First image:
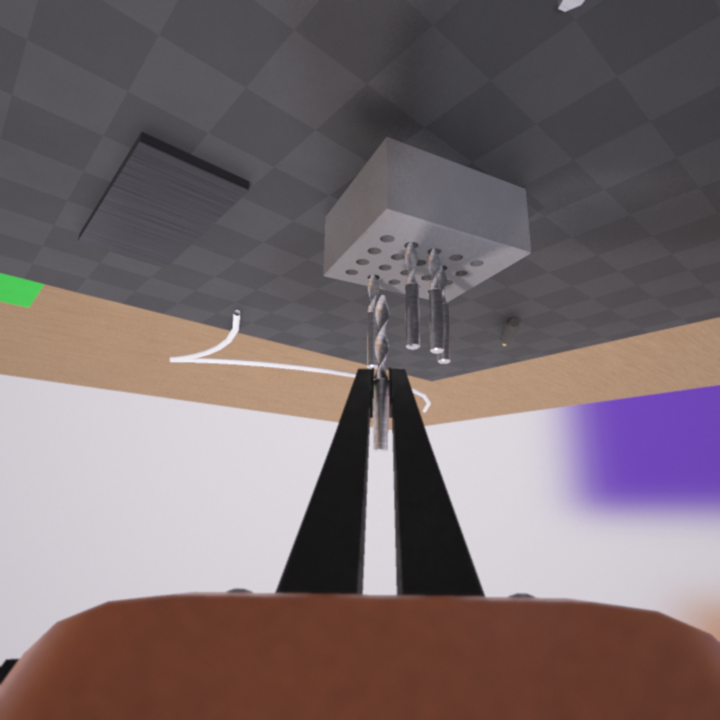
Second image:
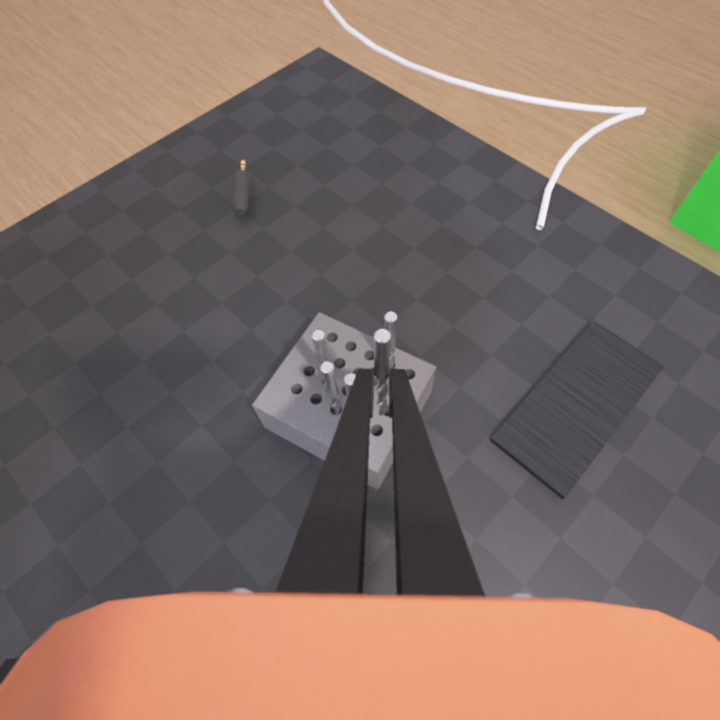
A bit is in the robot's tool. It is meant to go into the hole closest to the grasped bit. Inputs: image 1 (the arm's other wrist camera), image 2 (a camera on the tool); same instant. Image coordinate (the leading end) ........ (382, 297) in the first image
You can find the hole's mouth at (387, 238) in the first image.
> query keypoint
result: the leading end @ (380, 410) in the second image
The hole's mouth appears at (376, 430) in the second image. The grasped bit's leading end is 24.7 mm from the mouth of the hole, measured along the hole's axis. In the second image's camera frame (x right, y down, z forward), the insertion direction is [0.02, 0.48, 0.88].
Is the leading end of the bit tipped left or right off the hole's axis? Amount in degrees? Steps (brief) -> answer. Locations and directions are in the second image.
Leading end at (380, 410)
50 mm back along its center line: (382, 345)
If it were straight, that would be at (380, 349)
The difference has a component of 2.0 px right
At about 3.11 px/mm, that's 2.0 / 3.11 = 0.6 mm
Its tail end leans asin(0.6 / 50) = 1° that way, so its leading end points left
Final answer: Left, 1°

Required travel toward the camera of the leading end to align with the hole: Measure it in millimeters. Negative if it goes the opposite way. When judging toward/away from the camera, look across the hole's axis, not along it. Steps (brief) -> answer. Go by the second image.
The second image: leading end at (380, 410), hole at (376, 430)
The first image: leading end at (382, 297), hole at (387, 238)
Let g be the gap along the axis, d the offset away from the second image's camera, and s the offset to the right in the second image
s ≈ 1.8 mm
In the second image it looks 8.2 mm out along the axis: 0.35 g + 0.94 d - 0.01 s = 8.2
In the first image it looks 21.2 mm out along the axis: 0.87 g + 0.5 d + 0.01 s = 21.2
Solving: g = 24.6 mm, d = -0.4 mm
Final answer: -0.4
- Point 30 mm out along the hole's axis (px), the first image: (387, 311)
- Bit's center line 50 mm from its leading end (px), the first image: (380, 432)
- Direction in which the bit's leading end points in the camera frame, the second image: [0.01, 0.50, 0.87]
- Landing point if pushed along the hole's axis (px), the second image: (380, 431)
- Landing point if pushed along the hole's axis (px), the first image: (382, 238)
